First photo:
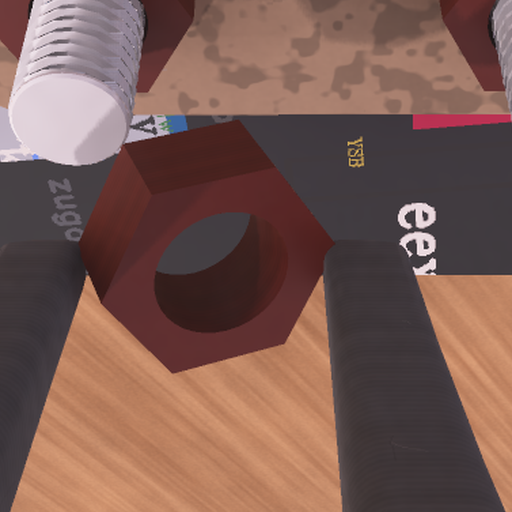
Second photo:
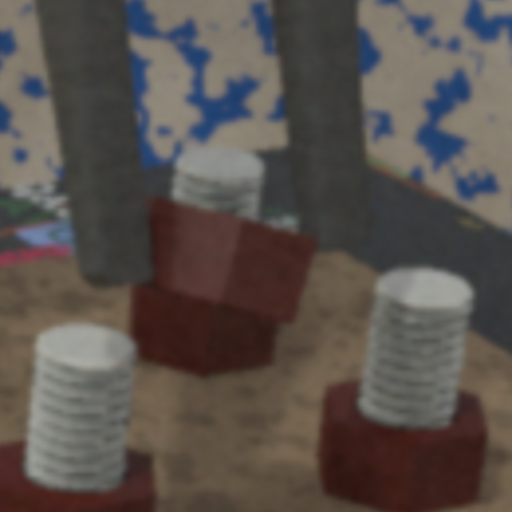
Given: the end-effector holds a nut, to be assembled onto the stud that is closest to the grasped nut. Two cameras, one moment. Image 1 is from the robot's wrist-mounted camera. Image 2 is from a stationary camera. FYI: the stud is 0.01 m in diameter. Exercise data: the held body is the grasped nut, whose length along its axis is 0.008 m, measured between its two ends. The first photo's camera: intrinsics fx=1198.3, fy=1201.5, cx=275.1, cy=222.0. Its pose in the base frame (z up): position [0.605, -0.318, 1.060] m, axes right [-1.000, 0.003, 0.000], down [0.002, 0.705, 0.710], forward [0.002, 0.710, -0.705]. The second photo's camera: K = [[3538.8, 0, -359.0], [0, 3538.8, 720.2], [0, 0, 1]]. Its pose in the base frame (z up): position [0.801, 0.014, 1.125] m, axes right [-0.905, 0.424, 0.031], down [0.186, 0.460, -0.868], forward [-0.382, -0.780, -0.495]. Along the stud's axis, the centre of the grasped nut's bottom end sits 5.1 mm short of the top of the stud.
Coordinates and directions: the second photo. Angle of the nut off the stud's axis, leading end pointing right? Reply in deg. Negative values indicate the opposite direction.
-9
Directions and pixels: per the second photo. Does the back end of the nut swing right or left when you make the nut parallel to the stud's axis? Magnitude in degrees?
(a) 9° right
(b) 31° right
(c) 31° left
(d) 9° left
d
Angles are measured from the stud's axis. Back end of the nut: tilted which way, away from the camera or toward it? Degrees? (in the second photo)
Away from the camera, 23°
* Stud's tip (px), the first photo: [69, 123]
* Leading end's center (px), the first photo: [189, 218]
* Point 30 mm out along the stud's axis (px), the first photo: [10, 438]
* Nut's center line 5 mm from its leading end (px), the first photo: [208, 250]
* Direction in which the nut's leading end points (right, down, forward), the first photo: [-0.35, -0.49, 0.80]
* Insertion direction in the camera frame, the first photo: [0.00, -0.71, 0.70]
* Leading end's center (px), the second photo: [206, 303]
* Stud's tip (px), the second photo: [87, 343]
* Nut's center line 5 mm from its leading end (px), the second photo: [220, 253]
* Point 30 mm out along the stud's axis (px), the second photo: [117, 48]
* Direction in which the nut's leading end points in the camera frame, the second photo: [-0.25, 0.96, 0.14]
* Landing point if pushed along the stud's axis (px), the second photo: [201, 351]
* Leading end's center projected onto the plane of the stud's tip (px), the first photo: [192, 175]
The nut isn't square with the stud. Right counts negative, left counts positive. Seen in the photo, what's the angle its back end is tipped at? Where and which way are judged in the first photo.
-18°
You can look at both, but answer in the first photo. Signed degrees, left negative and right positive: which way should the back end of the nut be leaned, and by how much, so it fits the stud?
-18°
